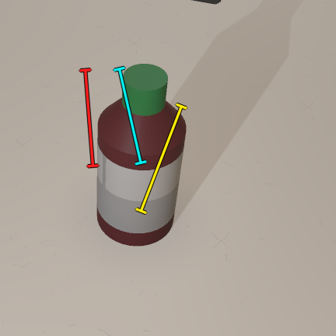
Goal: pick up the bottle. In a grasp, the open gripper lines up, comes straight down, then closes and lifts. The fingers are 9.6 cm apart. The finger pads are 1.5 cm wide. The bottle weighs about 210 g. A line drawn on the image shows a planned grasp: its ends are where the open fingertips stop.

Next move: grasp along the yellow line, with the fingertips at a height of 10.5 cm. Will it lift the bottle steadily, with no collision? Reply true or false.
false
